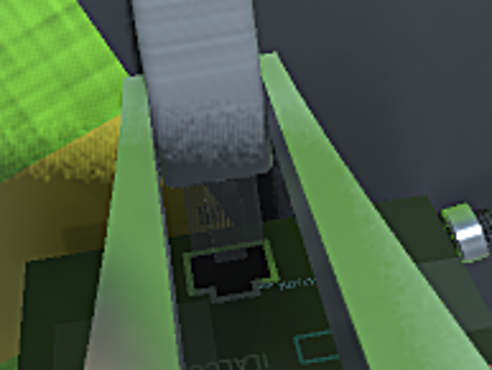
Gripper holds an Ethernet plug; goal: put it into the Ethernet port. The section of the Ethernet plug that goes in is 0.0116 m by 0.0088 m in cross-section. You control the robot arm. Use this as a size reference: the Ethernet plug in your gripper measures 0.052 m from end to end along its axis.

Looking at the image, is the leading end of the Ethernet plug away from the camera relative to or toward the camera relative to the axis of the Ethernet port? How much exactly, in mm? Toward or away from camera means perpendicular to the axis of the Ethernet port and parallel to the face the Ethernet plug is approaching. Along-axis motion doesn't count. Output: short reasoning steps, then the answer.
Tip at x=226, y=237, Ethernet port at x=229, y=267
Gap along the axis ≈ 4.4 mm
Pushed straight in, it lands at x=229, y=259
Its miss has a component of 7.3 px away from the camera
Scale that way ≈ 4.53 px/mm
Offset = 7.3 / 4.53 = 1.6 mm
Answer: 1.6 mm away
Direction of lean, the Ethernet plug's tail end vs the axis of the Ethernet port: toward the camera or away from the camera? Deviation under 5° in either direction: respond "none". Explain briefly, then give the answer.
If it were straight, the Ethernet plug would be seen about 50° from end-on
It's seen about 50° from end-on
Its tail end leans 50 - 50 = 0°
Answer: none
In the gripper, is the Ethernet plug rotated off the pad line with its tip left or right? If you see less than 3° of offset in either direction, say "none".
none
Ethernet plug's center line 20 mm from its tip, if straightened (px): x=210, y=131
